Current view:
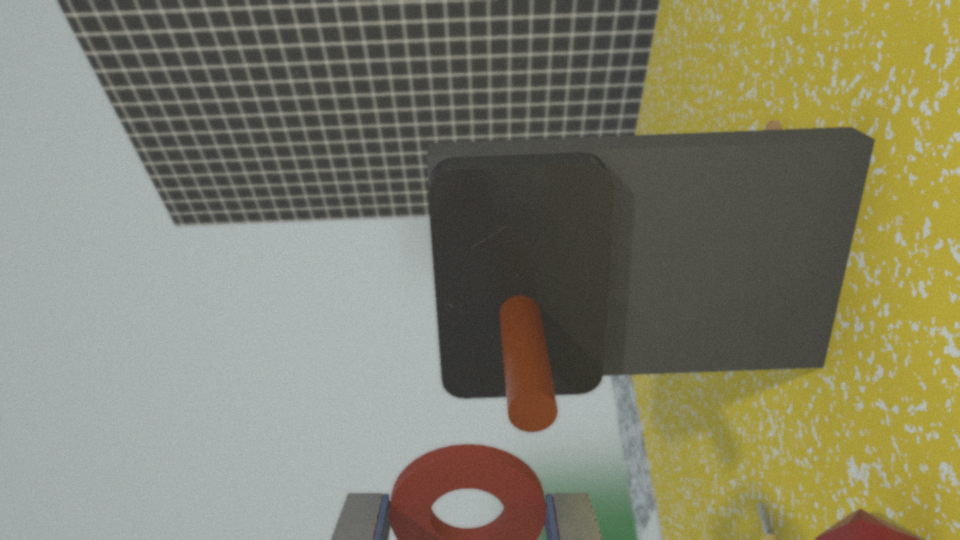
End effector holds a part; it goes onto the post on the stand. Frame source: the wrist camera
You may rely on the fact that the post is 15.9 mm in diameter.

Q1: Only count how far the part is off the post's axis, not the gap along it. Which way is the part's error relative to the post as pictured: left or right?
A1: Left
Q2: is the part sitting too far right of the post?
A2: no
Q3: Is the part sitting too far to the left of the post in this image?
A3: Yes
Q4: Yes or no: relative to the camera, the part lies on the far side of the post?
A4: No
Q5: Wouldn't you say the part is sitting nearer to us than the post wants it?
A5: Yes
